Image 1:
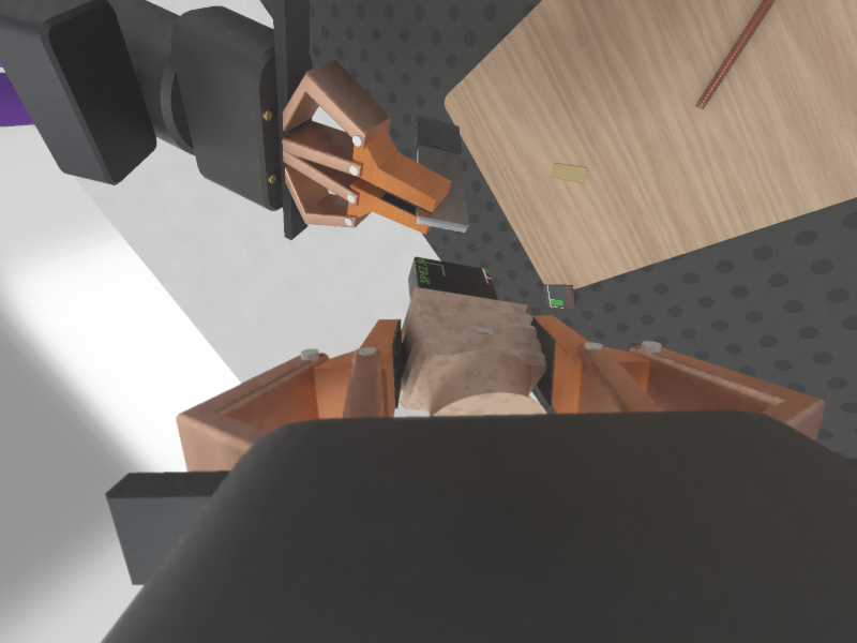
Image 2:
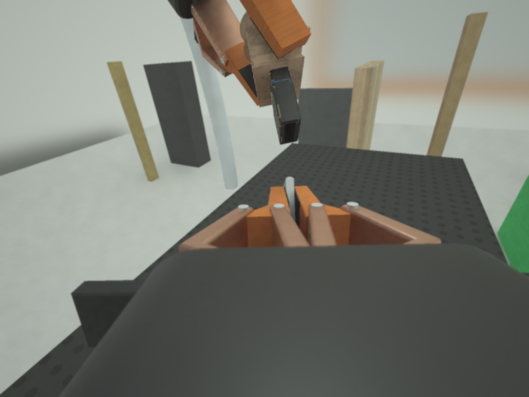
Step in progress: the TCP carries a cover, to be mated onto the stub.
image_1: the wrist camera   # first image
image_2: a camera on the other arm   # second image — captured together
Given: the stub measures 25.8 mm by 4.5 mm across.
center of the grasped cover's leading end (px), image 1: (447, 274)
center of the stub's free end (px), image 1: (442, 226)
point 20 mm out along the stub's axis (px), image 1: (444, 253)
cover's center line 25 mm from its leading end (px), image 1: (456, 311)
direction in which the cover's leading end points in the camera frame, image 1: [-0.10, -0.67, 0.73]
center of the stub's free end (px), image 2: (287, 180)
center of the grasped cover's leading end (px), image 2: (289, 133)
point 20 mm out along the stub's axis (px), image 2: (286, 149)
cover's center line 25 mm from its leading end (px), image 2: (281, 98)
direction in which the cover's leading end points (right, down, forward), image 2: [0.19, 0.97, -0.16]
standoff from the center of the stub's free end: 31.2 mm
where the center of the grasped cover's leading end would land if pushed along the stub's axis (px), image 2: (291, 181)
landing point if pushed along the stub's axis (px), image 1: (445, 230)
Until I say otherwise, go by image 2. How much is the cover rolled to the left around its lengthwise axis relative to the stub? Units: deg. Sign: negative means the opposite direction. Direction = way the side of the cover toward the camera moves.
2
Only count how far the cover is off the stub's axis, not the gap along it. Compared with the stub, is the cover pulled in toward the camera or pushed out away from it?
Pushed out
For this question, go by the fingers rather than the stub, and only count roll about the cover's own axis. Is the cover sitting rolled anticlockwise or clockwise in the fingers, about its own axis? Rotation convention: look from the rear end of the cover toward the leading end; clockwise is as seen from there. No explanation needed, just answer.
clockwise
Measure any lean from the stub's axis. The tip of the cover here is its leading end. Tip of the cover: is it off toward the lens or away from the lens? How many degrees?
Toward the lens, 2°
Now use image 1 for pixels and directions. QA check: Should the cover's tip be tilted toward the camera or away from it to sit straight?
The tip should be tilted 8° toward the camera.
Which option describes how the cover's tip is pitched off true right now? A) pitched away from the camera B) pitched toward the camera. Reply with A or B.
A
